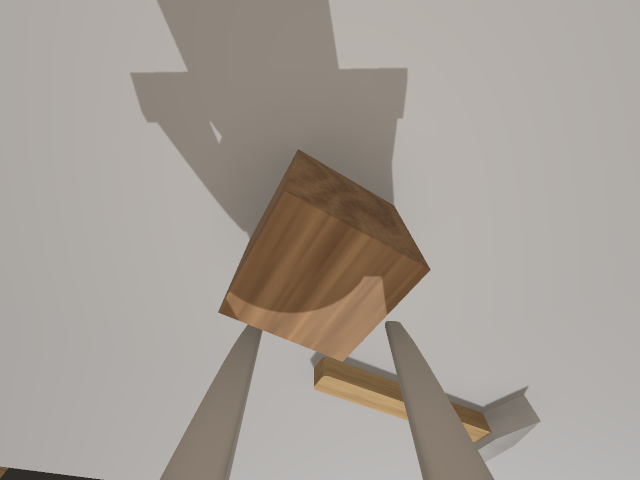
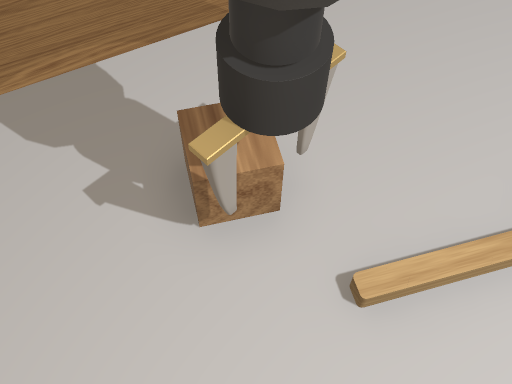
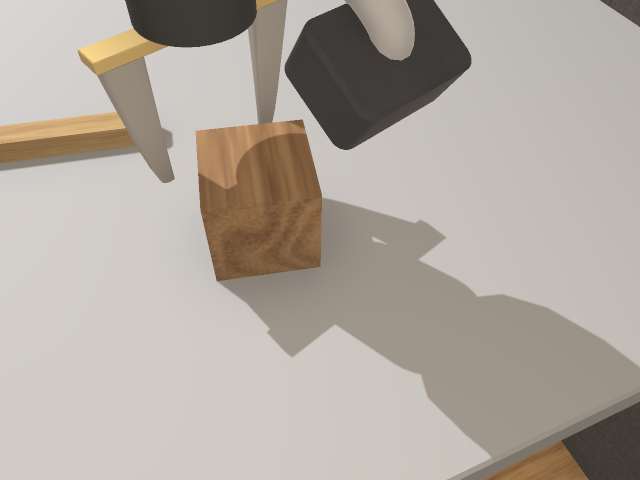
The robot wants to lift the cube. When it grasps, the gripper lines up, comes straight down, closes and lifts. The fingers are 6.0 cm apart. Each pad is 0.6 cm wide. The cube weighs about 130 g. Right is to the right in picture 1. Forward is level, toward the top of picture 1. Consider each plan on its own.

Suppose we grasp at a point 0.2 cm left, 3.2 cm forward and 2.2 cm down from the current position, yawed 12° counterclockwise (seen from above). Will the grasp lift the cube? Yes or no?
No

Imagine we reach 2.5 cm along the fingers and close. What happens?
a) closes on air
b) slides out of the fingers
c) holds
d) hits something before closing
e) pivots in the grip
b
